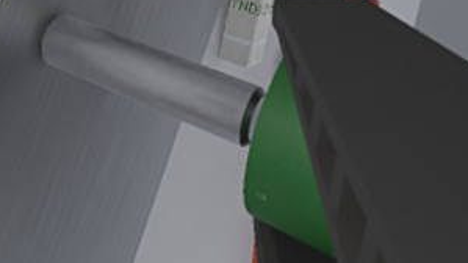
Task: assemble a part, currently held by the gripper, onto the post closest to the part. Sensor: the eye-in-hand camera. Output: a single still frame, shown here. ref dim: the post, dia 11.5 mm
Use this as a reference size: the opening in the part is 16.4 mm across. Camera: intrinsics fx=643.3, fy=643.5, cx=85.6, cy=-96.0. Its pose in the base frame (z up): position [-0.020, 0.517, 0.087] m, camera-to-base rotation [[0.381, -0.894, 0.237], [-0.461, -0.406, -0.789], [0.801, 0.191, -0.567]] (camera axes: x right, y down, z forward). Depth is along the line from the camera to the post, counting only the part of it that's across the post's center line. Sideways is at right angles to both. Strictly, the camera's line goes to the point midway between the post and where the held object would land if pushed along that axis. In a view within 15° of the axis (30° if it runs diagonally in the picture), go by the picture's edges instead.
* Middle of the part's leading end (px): (281, 120)
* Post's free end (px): (259, 119)
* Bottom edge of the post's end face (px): (251, 143)
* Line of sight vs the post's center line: 74.7 degrees
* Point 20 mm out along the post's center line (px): (373, 165)
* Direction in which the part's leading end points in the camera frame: [-0.81, -0.22, 0.55]
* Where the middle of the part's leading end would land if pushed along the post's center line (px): (255, 109)
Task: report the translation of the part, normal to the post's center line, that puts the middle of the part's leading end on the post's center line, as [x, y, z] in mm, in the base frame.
[-1.2, -4.1, 0.0]
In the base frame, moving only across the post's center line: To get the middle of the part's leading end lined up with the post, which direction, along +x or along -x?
-x
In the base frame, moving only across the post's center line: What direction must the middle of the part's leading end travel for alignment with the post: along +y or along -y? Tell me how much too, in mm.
-y, 4.1 mm
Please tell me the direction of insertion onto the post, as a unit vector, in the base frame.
[0.00, 0.00, -1.00]
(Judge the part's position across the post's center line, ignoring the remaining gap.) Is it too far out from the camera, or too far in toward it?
Too far in toward the camera, 4.0 mm.
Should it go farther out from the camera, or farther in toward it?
Farther out from the camera, 4.0 mm.
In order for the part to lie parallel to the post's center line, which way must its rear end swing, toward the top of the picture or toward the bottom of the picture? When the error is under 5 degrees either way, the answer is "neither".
neither
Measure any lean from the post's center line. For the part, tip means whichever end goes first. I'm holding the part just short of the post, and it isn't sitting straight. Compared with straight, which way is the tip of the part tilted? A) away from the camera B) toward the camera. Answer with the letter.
B
